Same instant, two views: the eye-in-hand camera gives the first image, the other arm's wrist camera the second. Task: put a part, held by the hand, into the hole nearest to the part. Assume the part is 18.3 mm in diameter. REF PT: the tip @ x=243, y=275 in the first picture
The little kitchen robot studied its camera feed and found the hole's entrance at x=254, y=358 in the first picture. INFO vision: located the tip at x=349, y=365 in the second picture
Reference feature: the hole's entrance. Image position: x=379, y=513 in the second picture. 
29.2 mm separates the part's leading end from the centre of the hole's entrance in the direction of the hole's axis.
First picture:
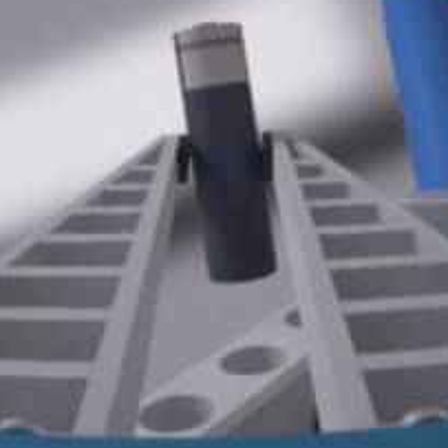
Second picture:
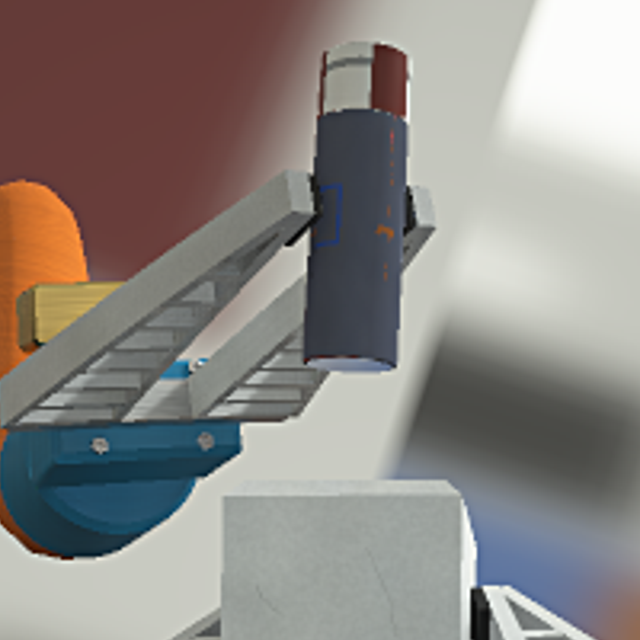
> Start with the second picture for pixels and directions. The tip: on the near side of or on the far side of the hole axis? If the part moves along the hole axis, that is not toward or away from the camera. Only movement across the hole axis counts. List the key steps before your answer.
The second picture: tip at x=349, y=365, hole at x=379, y=513
The first picture: tip at x=243, y=275, hole at x=254, y=358
Let g be the gap along the axis, d the offset away from the second picture's camera, and s the offset to the right in the second picture
s ≈ -5.9 mm
In the second picture it looks 28.3 mm out along the axis: 1.0 g - 0.1 d = 28.3
In the first picture it looks 0.5 mm across the axis (right is positive): -0.54 d - 0.84 s = 0.5
Solving: g = 29.1 mm, d = 8.3 mm
Answer: Far side

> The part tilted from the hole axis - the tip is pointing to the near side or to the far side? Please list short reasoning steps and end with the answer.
Tip at x=349, y=365
50 mm back along its center line: x=362, y=125
If it were straight, that would be at x=353, y=132
The difference has a component of 8.5 px to the near side
At about 2.21 px/mm, that's 8.5 / 2.21 = 3.8 mm
Its back end leans asin(3.8 / 50) = 4° that way, so its tip points to the far side
Answer: Far side

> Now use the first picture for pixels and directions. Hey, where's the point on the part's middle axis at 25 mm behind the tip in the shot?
x=229, y=181

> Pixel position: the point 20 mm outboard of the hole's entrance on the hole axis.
x=244, y=295

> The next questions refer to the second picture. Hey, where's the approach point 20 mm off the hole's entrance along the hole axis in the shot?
x=380, y=404

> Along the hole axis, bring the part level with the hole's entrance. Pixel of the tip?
x=347, y=517

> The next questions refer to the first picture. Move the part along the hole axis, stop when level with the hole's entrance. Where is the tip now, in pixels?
x=258, y=373

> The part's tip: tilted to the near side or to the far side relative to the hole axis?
Near side

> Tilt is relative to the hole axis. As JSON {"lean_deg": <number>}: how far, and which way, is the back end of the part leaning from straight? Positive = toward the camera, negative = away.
{"lean_deg": -5}

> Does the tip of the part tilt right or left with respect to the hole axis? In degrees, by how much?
1 deg left
